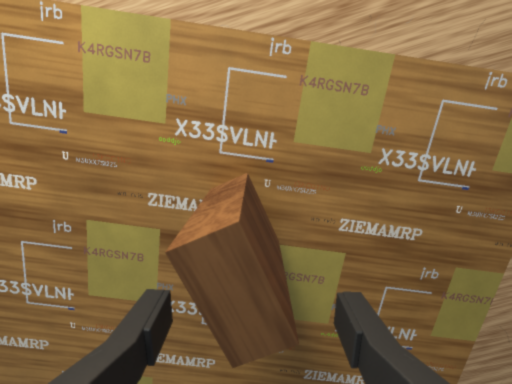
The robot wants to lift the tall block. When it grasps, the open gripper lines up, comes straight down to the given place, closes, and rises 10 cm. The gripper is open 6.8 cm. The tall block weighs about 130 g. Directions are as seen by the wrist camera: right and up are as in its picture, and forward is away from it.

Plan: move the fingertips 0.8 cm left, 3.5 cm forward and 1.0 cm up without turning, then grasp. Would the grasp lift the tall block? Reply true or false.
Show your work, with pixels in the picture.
Open fingertips: (177, 259) and (301, 261)
Their height above the table: 7.0 cm
Way in: clear.
The fingers overlap it by 3.6 cm from their tips.
Width at the pads: 4.1 cm
Once gripped, the pads press on it about 10° from head-on.
Weight: about 130 g
Center of mass: (242, 244), 0.1 cm horizontally from the middle of where it's gripped
The pads can hold that.
Answer: true

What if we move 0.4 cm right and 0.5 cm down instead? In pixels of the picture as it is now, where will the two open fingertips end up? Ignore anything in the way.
(180, 318) and (343, 320)

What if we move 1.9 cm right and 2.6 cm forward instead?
(225, 283) and (357, 285)
